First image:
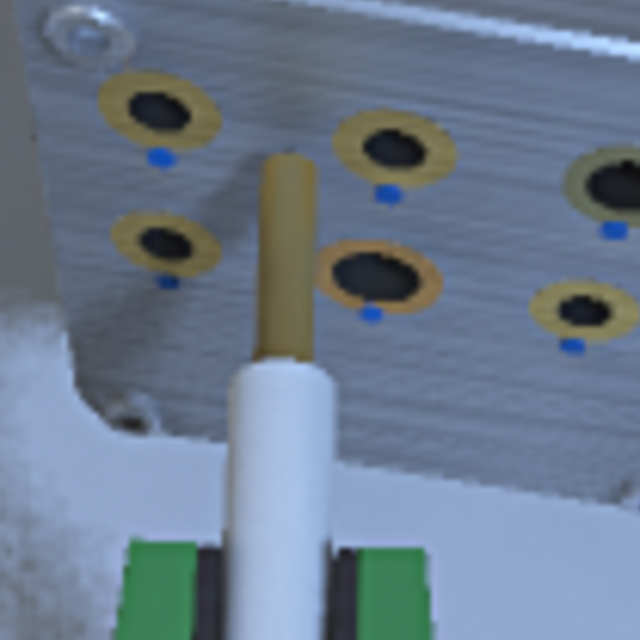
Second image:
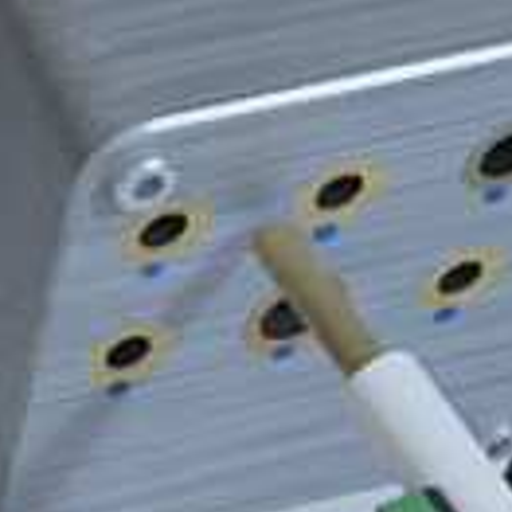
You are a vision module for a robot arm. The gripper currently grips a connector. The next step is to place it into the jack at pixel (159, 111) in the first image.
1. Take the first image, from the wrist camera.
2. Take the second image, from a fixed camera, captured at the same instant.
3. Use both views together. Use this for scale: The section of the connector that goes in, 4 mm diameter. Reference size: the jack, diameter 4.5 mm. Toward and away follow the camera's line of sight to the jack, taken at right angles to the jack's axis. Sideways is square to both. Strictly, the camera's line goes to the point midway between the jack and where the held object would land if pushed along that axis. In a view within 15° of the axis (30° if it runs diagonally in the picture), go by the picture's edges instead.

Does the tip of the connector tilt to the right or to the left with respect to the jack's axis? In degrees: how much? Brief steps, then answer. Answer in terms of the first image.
Tip at (289, 164)
30 mm back along its center line: (277, 552)
If it were straight, that would be at (217, 552)
The difference has a component of 58.0 px to the right
At about 15.73 px/mm, that's 58.0 / 15.73 = 3.7 mm
Its tail end leans asin(3.7 / 30) = 7° that way, so its tip points to the left
Final answer: left, 7 degrees
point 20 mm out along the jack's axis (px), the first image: (104, 360)
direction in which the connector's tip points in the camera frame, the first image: [0.01, -0.92, 0.39]
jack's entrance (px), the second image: (163, 230)
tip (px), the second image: (267, 232)
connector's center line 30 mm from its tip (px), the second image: (453, 486)
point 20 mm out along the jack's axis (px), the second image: (254, 410)
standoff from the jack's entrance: 1.6 mm
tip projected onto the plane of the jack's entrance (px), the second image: (260, 219)
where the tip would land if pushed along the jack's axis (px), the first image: (292, 145)
